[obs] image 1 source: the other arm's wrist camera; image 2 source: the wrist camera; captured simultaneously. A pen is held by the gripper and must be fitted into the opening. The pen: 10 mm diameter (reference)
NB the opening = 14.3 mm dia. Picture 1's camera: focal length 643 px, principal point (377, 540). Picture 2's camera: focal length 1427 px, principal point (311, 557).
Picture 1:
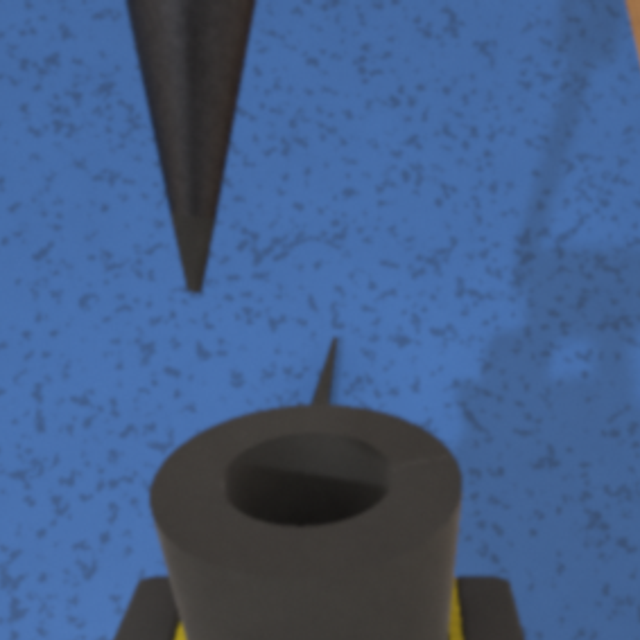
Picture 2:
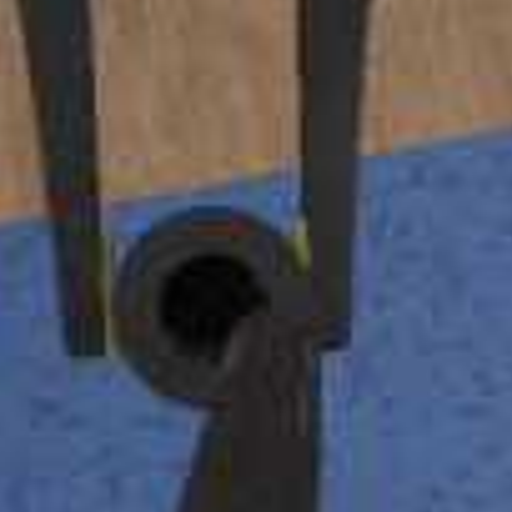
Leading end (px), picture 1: (194, 291)
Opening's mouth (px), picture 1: (308, 474)
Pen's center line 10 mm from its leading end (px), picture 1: (191, 121)
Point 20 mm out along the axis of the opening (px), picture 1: (287, 212)
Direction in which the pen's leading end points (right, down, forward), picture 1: [-0.13, 0.85, 0.51]
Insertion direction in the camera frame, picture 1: [0.00, 0.78, 0.63]
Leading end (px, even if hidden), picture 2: (279, 318)
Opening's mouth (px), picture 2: (213, 310)
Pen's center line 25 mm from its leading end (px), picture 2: (272, 368)
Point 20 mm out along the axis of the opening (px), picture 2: (222, 319)
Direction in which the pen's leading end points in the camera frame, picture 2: [0.01, -0.36, 0.93]
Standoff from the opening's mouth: 15.0 mm
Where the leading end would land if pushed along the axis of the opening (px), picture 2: (268, 311)
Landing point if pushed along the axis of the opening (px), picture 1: (226, 472)
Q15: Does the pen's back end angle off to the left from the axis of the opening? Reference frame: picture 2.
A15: Yes
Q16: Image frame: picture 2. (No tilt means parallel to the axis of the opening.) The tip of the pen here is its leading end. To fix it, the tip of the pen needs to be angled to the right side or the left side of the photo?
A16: It needs to be angled to the left side.
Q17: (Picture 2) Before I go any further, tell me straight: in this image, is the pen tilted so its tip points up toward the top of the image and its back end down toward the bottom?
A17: Yes
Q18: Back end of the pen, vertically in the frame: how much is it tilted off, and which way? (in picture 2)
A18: 8.2°, down
